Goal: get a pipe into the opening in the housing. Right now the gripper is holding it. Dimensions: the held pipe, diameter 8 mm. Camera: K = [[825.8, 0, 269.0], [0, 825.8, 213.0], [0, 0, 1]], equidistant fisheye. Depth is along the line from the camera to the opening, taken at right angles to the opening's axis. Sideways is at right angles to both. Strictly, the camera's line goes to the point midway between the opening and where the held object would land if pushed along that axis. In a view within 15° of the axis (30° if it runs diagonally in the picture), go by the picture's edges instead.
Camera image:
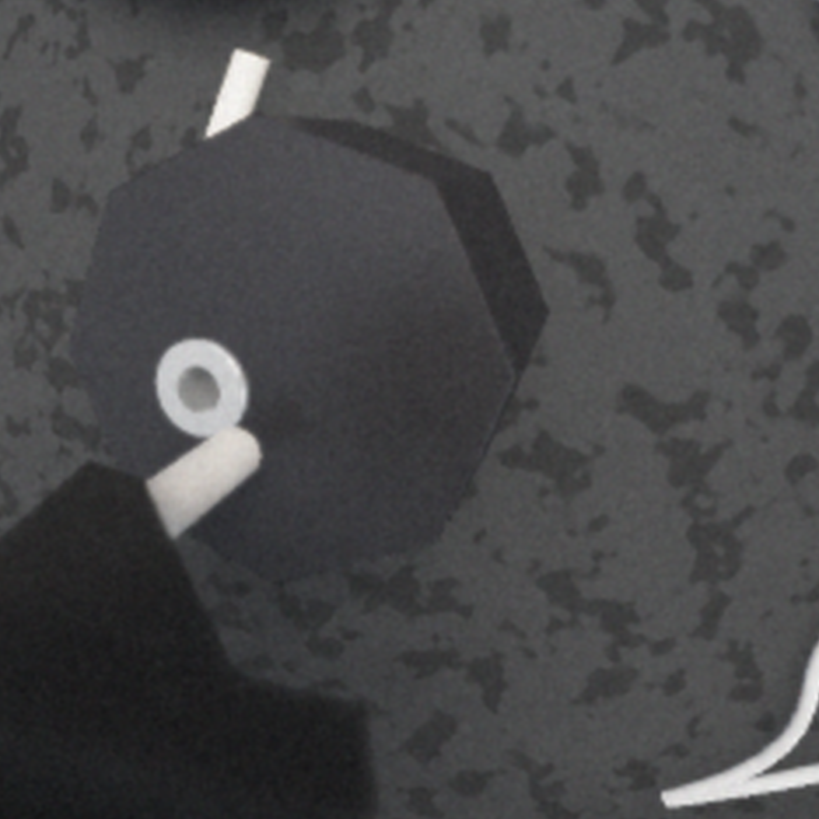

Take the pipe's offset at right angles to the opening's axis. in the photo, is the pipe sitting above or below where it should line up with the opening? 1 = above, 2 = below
2

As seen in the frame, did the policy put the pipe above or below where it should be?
Below

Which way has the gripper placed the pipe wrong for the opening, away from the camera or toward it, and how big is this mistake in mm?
Toward the camera, 4 mm.

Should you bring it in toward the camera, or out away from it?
Out away from it
